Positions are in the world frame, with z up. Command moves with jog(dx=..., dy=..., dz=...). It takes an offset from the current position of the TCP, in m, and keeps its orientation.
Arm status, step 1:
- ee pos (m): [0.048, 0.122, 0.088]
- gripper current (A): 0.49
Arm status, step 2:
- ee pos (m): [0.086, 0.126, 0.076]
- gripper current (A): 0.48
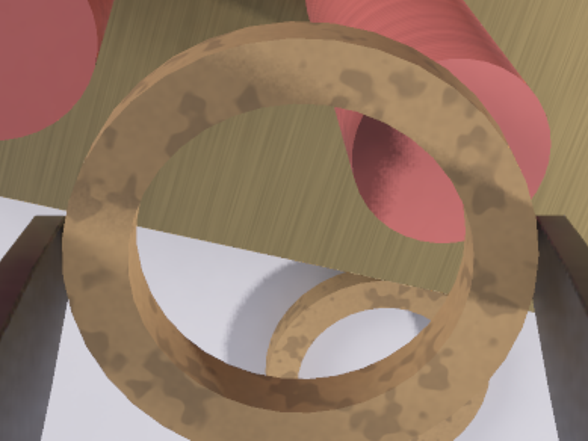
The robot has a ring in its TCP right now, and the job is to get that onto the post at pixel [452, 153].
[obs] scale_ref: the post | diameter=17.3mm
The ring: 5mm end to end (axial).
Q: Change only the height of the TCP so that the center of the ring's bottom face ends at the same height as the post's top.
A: jog(dx=0.000, dy=0.000, dz=-0.005)
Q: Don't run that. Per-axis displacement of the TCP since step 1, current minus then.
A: [0.038, 0.004, -0.012]
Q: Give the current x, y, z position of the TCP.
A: [0.086, 0.126, 0.076]
